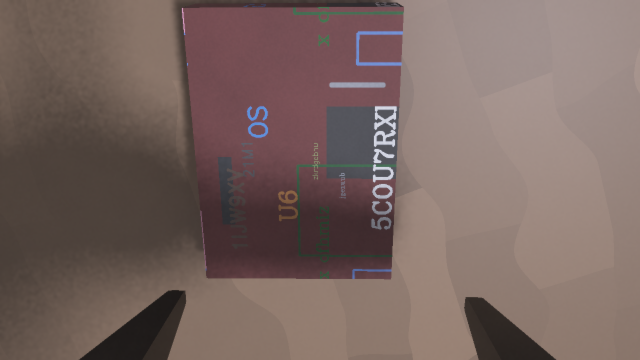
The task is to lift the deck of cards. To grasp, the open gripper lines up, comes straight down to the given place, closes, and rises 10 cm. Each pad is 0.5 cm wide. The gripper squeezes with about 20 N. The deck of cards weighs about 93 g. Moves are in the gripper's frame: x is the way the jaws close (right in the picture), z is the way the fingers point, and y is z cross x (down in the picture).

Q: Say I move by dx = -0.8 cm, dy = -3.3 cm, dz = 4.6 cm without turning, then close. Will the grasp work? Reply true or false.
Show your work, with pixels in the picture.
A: Open fingertips: (187, 140) and (421, 145)
Their height above the table: 0.6 cm
Way in: clear.
The fingers overlap it by 1.2 cm from their tips.
Width at the pads: 6.6 cm
Once gripped, the pads press on it head-on.
Weight: about 93 g
Center of mass: (297, 146), 0.2 cm horizontally from the middle of where it's gripped
The pads can hold that.
Answer: true
